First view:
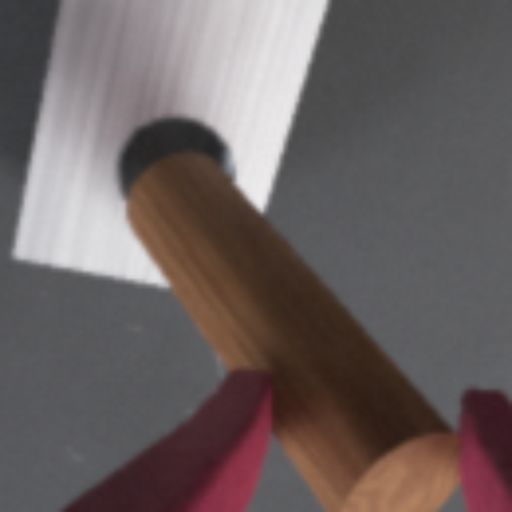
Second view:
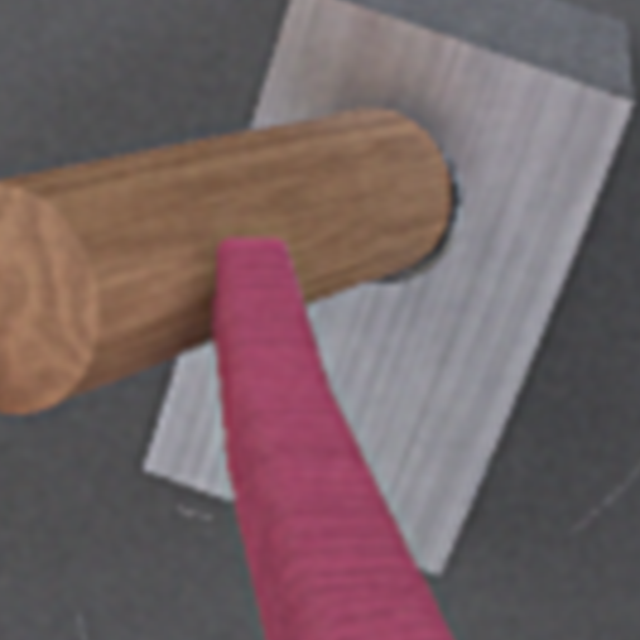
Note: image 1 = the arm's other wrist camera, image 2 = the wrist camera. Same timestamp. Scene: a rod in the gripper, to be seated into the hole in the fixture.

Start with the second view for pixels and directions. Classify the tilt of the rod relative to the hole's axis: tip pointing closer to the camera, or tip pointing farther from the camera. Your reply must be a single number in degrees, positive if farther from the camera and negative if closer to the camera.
5

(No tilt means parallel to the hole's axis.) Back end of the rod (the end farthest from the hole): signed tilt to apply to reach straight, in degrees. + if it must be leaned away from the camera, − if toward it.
5°

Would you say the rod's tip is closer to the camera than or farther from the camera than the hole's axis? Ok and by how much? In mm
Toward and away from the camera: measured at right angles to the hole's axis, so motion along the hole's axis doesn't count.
3.5 mm closer

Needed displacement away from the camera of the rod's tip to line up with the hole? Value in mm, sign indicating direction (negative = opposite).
3.5
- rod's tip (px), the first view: (178, 201)
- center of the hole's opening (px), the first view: (176, 173)
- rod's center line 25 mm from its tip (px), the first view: (238, 277)
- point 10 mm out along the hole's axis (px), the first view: (180, 193)
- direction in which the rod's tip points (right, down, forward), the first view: [-0.52, -0.58, 0.63]
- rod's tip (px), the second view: (374, 190)
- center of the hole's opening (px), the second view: (377, 202)
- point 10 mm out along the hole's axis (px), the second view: (367, 231)
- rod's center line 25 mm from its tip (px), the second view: (278, 218)
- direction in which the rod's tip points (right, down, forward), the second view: [0.57, -0.17, 0.81]
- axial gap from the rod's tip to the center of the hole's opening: 5.2 mm
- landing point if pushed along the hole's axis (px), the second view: (379, 176)
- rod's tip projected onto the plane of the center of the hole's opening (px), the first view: (176, 191)

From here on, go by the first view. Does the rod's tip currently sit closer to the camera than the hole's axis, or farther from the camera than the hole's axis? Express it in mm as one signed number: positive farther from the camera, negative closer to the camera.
3.5

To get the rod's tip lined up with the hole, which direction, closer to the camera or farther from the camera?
closer

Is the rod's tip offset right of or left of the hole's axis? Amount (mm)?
0.6 mm left
